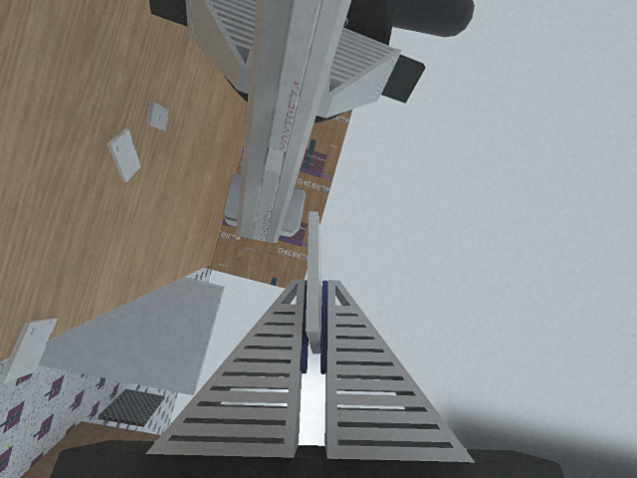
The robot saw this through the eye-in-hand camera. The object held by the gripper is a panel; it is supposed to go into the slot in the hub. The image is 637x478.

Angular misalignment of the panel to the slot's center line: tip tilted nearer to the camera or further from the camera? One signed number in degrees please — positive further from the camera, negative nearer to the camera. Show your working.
Tip at (315, 232)
30 mm back along its center line: (315, 303)
If it were straight, that would be at (312, 302)
The difference has a component of 0.7 px further from the camera
At about 1.27 px/mm, that's 0.7 / 1.27 = 0.6 mm
Its back end leans asin(0.6 / 30) = 1° that way, so its tip points nearer to the camera
Answer: -1
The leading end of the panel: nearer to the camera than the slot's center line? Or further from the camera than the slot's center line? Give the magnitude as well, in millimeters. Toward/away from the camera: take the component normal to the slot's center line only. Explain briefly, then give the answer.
Tip at (315, 232), slot at (263, 213)
Gap along the axis ≈ 4.5 mm
Pushed straight in, it lands at (316, 224)
Its miss has a component of 3.5 px further from the camera
Scale that way ≈ 1.63 px/mm
Offset = 3.5 / 1.63 = 2.1 mm
Answer: 2.1 mm further
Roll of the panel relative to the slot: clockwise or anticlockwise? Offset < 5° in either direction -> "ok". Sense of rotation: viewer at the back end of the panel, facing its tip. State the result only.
Anticlockwise
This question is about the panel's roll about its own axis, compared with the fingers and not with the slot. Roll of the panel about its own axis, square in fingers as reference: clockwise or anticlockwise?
Anticlockwise
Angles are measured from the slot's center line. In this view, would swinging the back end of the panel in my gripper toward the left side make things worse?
No
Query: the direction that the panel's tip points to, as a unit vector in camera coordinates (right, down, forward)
[0.00, -0.82, 0.58]
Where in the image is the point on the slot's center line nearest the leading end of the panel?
(261, 222)
